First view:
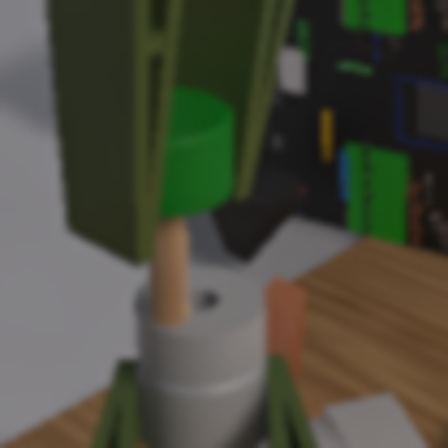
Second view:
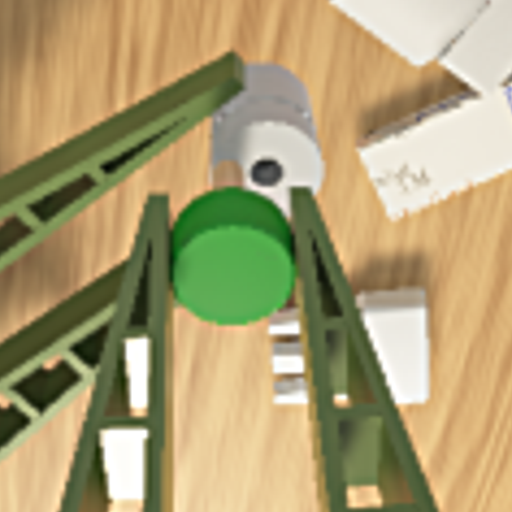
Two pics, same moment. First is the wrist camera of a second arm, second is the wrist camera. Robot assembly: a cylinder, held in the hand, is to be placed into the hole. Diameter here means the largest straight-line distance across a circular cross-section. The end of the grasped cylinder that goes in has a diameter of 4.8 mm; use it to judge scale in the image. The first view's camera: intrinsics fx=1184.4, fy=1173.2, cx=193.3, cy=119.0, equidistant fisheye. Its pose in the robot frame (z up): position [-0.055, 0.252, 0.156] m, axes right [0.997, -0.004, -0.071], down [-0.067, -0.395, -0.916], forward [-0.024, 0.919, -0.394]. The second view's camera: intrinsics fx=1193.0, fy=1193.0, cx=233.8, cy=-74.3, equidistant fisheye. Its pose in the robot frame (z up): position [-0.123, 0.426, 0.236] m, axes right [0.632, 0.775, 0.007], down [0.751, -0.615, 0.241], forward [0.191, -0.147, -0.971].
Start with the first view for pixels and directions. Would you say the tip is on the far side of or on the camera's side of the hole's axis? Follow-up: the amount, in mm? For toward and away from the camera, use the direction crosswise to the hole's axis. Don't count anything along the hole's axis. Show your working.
The first view: tip at (169, 318), hole at (199, 299)
The second view: tip at (228, 172), hole at (266, 172)
Let g be the gap along the axis, d the offset away from the first view's camera, and s the offset to the right in the first view
s ≈ -3.8 mm
In the first view it looks -2.2 mm out along the axis: 0.84 g + 0.54 d + 0.01 s = -2.2
In the second view it looks -5.7 mm across the axis (right is positive): 0.83 d + 0.56 s = -5.7
Solving: g = 0.2 mm, d = -4.3 mm
=> camera's side, 4.3 mm
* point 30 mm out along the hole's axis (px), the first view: (194, 84)
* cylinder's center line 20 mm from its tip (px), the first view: (164, 176)
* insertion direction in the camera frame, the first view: [0.02, 0.91, 0.41]
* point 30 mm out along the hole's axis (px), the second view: (278, 284)
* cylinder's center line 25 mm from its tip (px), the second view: (232, 263)
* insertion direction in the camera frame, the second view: [-0.03, -0.28, 0.96]
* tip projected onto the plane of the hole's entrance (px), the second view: (228, 172)
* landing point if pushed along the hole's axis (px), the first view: (169, 319)
